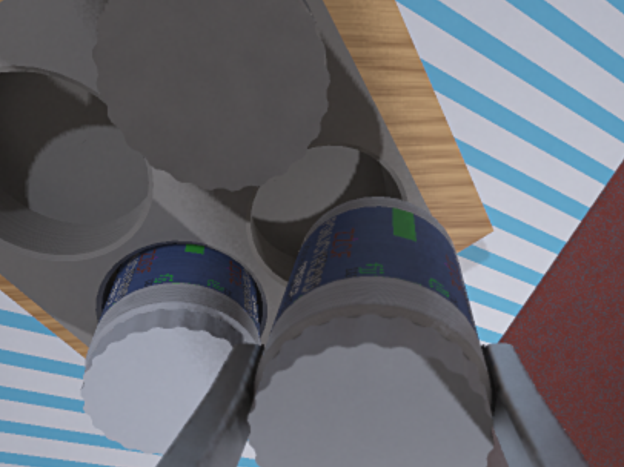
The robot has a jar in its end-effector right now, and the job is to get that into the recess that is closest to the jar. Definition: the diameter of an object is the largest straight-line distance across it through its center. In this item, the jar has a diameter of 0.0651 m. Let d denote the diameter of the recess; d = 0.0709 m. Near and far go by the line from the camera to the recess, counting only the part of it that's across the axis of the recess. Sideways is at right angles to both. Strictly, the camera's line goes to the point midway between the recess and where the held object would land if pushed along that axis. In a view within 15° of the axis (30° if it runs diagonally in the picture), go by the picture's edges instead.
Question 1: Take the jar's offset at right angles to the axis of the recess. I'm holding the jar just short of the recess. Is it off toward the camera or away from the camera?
It's off away from the camera.
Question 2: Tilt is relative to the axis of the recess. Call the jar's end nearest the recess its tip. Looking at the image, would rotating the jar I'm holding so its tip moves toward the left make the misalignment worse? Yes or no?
No
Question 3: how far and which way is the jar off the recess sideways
10 mm right
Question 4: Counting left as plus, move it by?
10 mm
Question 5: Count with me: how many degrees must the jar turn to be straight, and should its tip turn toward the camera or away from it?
6 degrees, toward the camera.
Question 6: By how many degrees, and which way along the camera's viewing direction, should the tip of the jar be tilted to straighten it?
6° toward the camera
